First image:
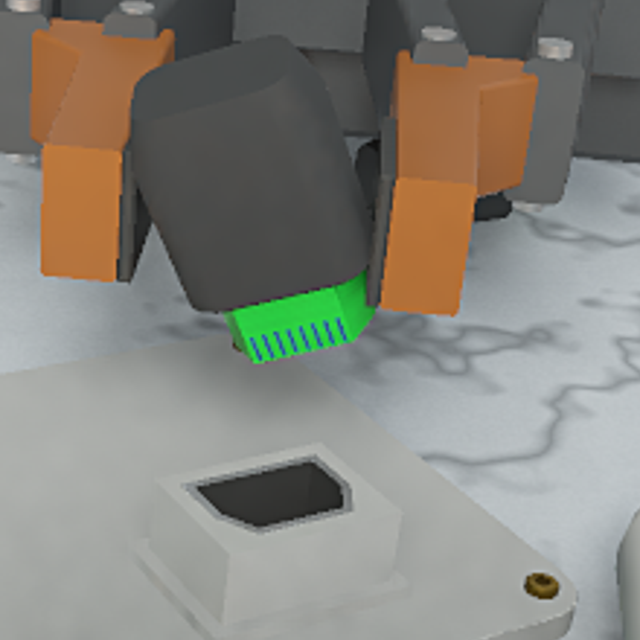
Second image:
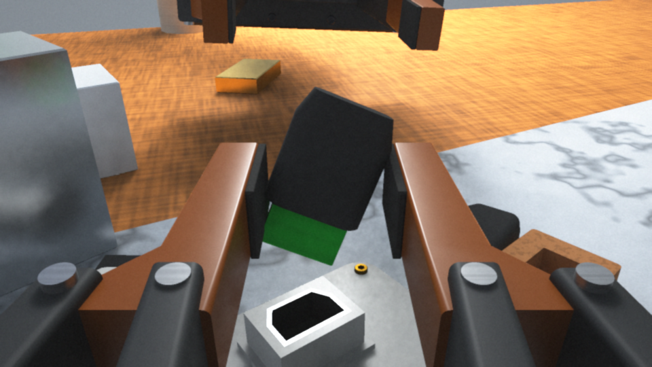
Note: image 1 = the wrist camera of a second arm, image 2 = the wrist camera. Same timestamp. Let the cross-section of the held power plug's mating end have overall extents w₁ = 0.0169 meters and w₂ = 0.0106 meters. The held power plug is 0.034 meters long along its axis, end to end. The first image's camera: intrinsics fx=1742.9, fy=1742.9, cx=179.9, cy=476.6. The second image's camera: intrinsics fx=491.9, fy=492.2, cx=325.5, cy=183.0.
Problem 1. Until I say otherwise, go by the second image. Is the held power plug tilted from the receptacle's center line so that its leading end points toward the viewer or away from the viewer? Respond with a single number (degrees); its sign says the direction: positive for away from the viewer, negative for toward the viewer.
-11.8
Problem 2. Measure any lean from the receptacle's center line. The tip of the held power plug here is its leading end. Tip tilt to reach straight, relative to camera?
11.8° away from the camera.
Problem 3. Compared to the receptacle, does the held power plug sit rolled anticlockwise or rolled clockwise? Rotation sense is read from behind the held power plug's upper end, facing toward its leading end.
Clockwise
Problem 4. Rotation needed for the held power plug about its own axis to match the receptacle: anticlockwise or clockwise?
Anticlockwise
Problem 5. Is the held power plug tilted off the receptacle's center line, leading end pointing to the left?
Yes
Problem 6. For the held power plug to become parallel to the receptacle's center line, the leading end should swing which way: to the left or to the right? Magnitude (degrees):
Right, 23.8°
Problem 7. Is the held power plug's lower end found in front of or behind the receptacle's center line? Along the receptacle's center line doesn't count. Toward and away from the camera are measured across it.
In front
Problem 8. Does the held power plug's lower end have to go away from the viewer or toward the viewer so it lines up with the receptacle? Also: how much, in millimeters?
Away, 2 mm
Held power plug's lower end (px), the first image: [305, 325]
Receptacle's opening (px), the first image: [277, 495]
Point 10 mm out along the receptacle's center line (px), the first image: [286, 424]
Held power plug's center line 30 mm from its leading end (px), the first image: [222, 110]
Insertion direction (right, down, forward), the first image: [-0.08, 0.86, 0.51]
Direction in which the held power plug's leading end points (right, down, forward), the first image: [0.34, 0.70, 0.62]
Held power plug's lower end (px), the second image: [296, 244]
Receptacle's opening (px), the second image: [304, 312]
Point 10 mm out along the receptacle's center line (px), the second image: [302, 281]
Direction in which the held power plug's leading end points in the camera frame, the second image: [-0.37, 0.90, 0.22]
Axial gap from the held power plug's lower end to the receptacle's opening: 22 mm
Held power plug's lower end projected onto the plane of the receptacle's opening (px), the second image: [300, 319]
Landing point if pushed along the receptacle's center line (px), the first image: [285, 487]
